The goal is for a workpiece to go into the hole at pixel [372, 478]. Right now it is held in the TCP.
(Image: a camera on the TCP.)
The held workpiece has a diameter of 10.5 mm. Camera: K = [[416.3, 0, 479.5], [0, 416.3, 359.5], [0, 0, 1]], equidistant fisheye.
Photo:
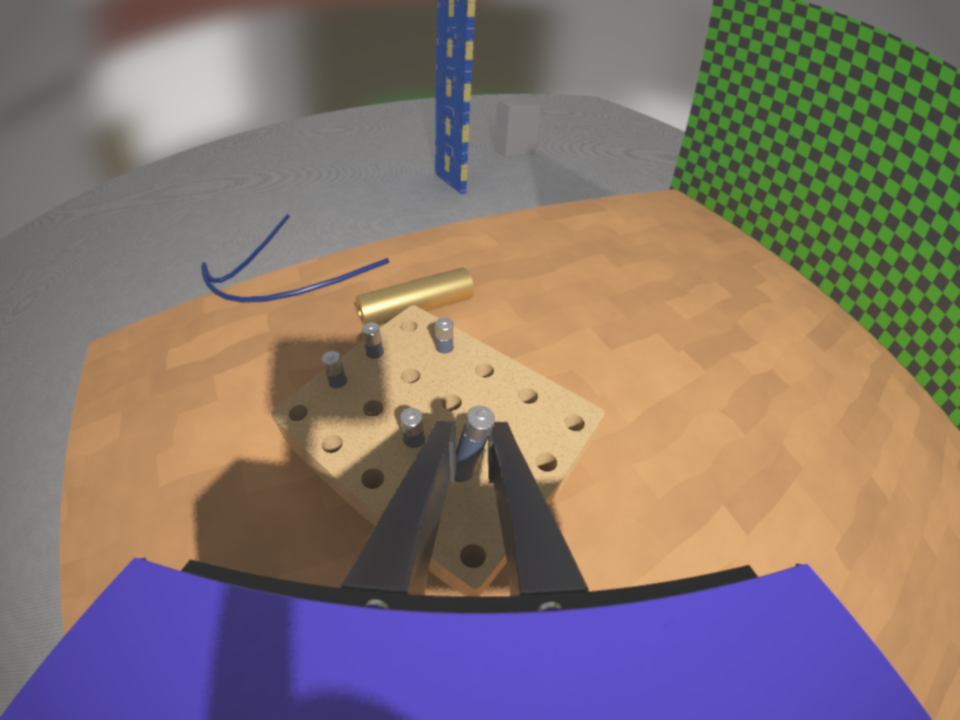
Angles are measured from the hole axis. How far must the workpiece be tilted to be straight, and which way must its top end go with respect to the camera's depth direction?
3 degrees, top end away from the camera
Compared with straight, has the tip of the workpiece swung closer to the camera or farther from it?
farther
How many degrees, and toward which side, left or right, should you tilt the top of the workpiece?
8 degrees, left
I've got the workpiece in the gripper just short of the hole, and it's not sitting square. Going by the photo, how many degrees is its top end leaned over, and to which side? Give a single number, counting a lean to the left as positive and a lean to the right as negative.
-8°
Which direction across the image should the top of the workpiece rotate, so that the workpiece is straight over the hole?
Left
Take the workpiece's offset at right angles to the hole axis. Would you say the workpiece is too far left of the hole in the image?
No
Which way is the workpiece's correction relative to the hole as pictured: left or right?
Left
